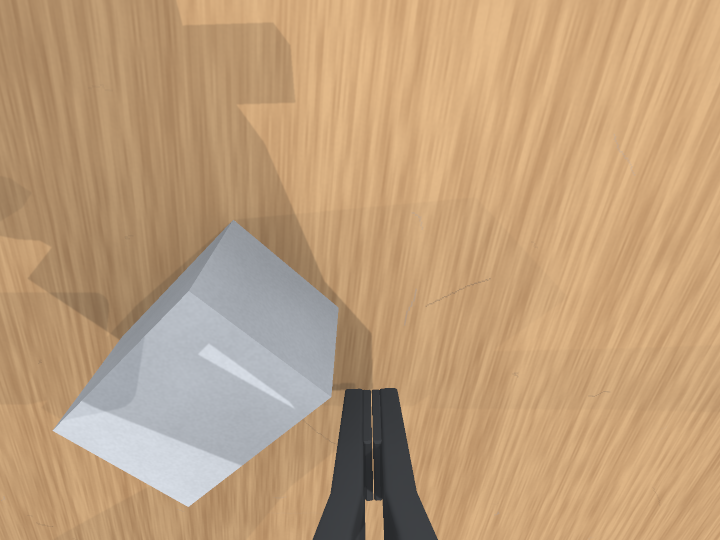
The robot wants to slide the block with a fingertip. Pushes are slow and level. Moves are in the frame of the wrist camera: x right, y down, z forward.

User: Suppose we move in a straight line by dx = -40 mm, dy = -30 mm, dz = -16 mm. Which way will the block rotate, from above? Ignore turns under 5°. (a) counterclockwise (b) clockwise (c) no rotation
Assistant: a
